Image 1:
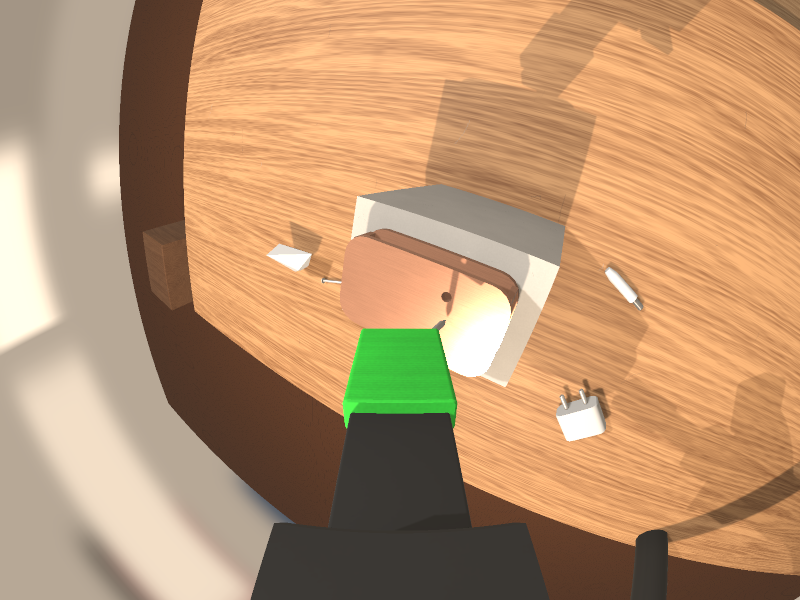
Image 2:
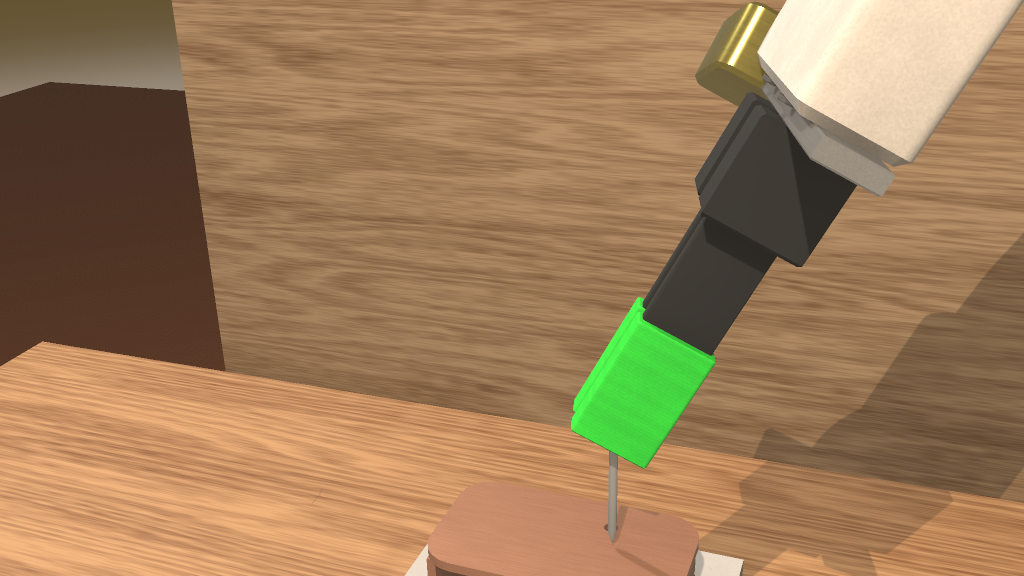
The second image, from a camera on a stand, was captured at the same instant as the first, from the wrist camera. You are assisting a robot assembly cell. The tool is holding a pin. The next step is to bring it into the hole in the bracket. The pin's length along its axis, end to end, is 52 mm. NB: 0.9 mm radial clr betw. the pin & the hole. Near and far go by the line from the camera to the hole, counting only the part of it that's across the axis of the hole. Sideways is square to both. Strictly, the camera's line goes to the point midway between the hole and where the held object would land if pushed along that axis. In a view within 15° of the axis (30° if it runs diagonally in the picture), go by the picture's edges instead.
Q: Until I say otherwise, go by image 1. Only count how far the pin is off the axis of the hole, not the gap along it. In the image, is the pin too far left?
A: No
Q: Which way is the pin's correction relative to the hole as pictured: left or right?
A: Left
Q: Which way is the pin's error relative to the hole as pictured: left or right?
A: Right
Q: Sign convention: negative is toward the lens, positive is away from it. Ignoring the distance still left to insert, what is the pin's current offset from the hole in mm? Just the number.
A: 7.6
